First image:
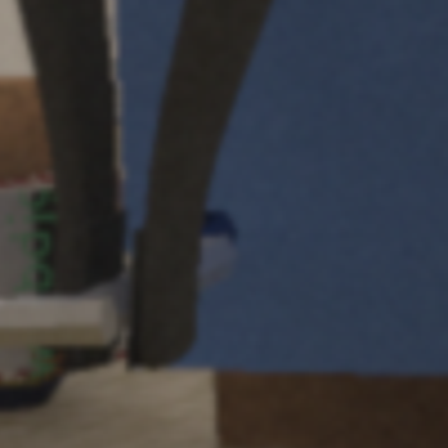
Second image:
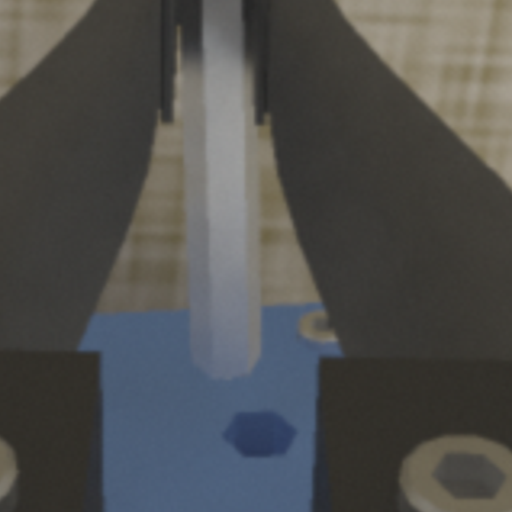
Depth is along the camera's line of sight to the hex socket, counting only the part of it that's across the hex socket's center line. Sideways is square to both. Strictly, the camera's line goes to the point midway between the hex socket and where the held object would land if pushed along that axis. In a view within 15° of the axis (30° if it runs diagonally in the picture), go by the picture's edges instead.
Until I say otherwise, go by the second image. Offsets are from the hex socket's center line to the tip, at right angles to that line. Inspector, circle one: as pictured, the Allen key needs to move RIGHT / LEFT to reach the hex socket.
Right
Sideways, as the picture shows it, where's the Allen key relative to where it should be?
Too far left
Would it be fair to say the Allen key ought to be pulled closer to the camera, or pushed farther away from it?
pulled
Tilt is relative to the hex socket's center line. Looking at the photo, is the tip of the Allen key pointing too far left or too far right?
It's pointing too far right.
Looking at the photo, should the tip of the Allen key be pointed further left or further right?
It should be pointed further left.
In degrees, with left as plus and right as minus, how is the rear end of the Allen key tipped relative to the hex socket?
+2°
